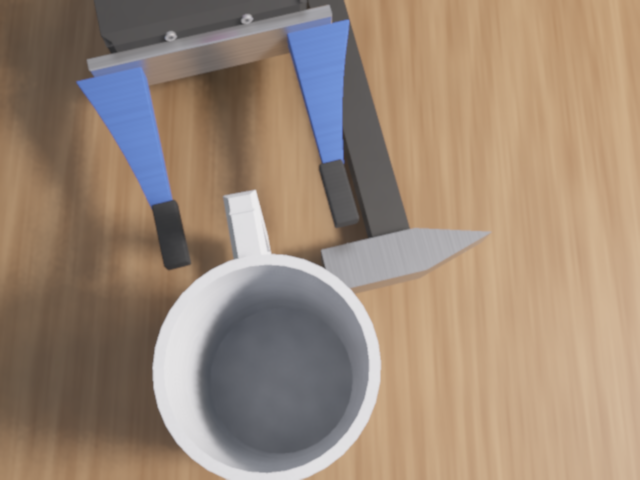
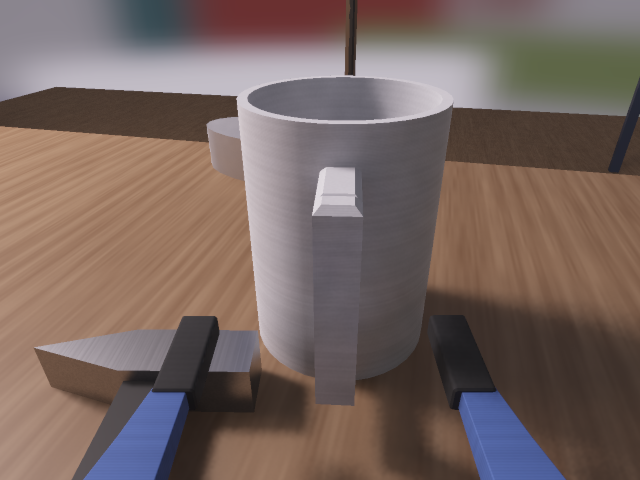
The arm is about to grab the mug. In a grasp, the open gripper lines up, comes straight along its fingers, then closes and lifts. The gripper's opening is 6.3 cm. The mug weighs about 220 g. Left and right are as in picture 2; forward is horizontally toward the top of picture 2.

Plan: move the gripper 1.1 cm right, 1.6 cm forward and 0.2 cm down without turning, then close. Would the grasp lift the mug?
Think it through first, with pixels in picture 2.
Open fingertips: (260, 295) and (449, 294)
Their height above the table: 4.2 cm
Way in: clear.
The fingers overlap it by 2.7 cm from their tips.
Width at the pads: 1.1 cm
Once gripped, the pads press on it head-on.
Weight: about 220 g
Center of mass: (340, 243)
The pads can hold that.
Answer: Yes.
